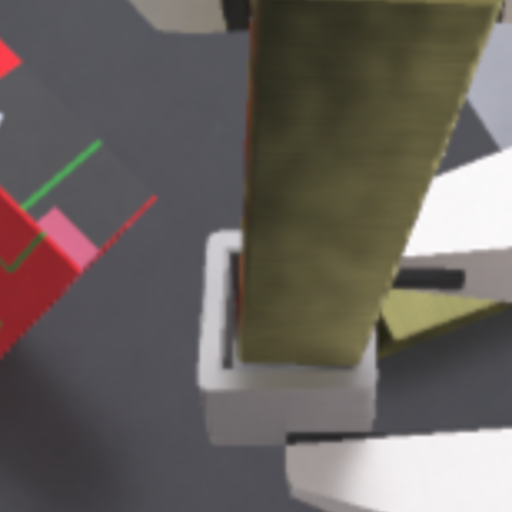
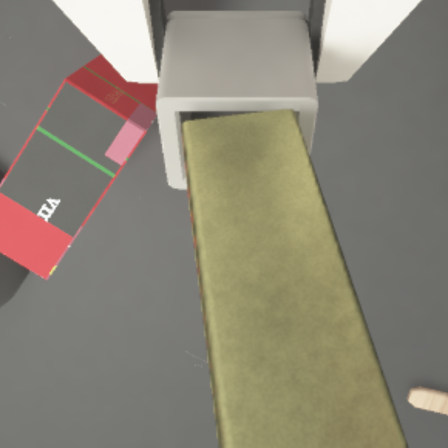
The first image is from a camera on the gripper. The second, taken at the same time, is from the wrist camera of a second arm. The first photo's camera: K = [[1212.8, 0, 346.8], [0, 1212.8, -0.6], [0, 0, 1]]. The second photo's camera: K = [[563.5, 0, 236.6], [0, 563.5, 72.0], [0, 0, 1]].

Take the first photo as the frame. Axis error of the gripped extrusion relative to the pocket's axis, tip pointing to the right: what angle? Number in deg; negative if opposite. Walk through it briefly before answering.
Tip at (300, 302)
50 mm back along its center line: (323, 185)
If it were straight, that would be at (296, 127)
The difference has a component of 24.3 px to the right
At about 7.83 px/mm, that's 24.3 / 7.83 = 3.1 mm
Its back end leans asin(3.1 / 50) = 4° that way, so its tip points to the left
So: -4
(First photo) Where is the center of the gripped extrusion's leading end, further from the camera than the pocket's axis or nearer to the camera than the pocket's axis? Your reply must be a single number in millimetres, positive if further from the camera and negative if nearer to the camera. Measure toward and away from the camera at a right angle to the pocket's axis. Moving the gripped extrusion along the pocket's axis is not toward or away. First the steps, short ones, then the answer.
The first photo: tip at (300, 302), pocket at (288, 306)
The second photo: tip at (238, 152), pocket at (237, 148)
Let g be the gap along the axis, d the offset away from the first photo's camera, and s the offset to the right in the first photo
s ≈ 2.0 mm
In the first photo it looks 0.7 mm out along the axis: 0.44 g + 0.9 d - 0.01 s = 0.7
In the second photo it looks 0.7 mm out along the axis: 0.8 g + 0.03 d - 0.6 s = 0.7
Solving: g = 2.4 mm, d = -0.4 mm
So: -0.4
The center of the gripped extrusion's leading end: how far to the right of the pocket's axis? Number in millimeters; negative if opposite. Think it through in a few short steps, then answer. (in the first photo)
Tip at (300, 302), pocket at (288, 306)
Gap along the axis ≈ 2.4 mm
Pushed straight in, it lands at (300, 308)
Its miss has a component of 12.2 px to the right
Scale that way ≈ 6.15 px/mm
Offset = 12.2 / 6.15 = 2.0 mm
So: 2.0
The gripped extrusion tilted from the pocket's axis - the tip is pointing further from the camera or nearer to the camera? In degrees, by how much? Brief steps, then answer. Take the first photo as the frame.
Tip at (300, 302)
50 mm back along its center line: (323, 185)
If it were straight, that would be at (296, 127)
The difference has a component of 55.4 px nearer to the camera
At about 6.64 px/mm, that's 55.4 / 6.64 = 8.3 mm
Its back end leans asin(8.3 / 50) = 10° that way, so its tip points further from the camera
So: Further, 10 deg
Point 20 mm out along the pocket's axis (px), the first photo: (286, 247)
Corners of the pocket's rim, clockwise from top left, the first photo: (229, 250), (350, 250), (352, 366), (222, 367)
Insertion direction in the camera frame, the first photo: [-0.02, 0.64, 0.77]
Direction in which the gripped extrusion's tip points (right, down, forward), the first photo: [-0.09, 0.51, 0.86]
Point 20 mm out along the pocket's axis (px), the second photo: (237, 248)
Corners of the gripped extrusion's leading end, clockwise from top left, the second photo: (179, 121), (295, 107), (289, 179), (187, 193)
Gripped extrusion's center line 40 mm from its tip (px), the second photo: (290, 387)
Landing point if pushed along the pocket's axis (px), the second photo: (238, 142)
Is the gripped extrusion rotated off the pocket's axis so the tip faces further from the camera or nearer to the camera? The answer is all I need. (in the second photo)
Further
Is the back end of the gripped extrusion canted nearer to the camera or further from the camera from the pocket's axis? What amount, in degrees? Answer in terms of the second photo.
Nearer, 4 deg
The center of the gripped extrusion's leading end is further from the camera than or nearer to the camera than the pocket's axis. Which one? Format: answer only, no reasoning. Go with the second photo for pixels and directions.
Nearer
